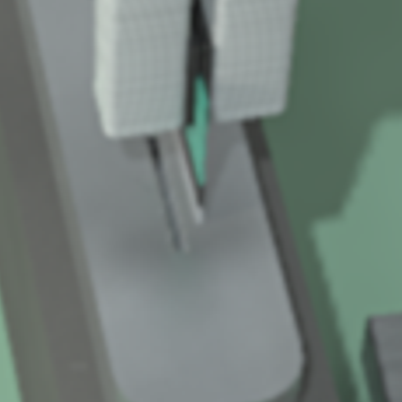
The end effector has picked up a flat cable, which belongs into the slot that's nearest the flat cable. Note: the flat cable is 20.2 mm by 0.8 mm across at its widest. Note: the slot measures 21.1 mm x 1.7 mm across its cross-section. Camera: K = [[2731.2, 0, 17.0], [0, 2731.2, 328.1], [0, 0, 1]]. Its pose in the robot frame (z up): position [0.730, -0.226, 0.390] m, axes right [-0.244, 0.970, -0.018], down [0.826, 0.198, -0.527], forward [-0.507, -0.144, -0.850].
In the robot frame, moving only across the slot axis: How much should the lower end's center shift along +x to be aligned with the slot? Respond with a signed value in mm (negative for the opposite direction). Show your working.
Move right ≈ -2.8 mm, along [-0.17, 0.99, 0.00]
Move farther from the camera ≈ -4.2 mm, along [-0.99, -0.17, 0.00]
x: -2.8 × -0.17 + -4.2 × -0.99 = 4.6 mm
Answer: 4.6

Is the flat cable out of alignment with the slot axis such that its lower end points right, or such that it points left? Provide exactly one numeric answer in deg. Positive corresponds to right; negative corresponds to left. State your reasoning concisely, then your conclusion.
Lower end at (185, 168)
10 mm back along its center line: (187, 130)
If it were straight, that would be at (187, 130)
The difference has a component of 0.0 px right
At about 6.75 px/mm, that's 0.0 / 6.75 = 0.0 mm
Its rear end leans asin(0.0 / 10) = 0° that way
Answer: 0

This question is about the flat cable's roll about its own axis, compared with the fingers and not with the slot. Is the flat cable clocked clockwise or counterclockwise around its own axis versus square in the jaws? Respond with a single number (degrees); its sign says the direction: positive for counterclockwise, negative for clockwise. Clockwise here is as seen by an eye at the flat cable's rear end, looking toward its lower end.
0

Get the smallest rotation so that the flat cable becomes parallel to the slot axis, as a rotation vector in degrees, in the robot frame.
[0, 0, 0]

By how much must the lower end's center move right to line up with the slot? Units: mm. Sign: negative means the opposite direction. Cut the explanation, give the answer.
-2.8

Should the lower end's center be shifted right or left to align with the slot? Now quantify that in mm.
left, 2.8 mm

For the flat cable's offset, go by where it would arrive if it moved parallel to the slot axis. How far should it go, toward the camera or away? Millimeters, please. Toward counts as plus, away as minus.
+4.2 mm

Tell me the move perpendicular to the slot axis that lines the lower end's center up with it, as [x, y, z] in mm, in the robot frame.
[4.6, -2.0, 0.0]

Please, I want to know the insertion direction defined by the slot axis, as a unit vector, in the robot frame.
[0.00, 0.00, -1.00]

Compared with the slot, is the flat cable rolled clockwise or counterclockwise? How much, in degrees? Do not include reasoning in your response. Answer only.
0 degrees

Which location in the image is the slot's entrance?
(165, 191)

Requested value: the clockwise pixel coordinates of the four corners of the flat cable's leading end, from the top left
(169, 116), (174, 115), (201, 222), (196, 223)

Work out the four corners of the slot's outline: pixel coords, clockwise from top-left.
(146, 136), (157, 134), (185, 247), (174, 249)

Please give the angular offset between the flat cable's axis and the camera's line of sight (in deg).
35 degrees

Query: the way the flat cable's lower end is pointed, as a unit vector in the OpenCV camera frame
[0.02, 0.53, 0.85]

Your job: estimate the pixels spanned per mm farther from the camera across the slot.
5.5

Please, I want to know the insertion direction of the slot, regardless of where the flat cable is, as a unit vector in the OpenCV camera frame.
[0.02, 0.53, 0.85]

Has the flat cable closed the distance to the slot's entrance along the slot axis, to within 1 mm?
yes

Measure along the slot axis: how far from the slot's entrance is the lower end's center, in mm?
0.1 mm

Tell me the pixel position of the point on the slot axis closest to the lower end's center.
(165, 190)

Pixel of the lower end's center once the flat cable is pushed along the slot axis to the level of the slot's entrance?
(185, 169)

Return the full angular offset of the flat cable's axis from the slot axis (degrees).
0 degrees
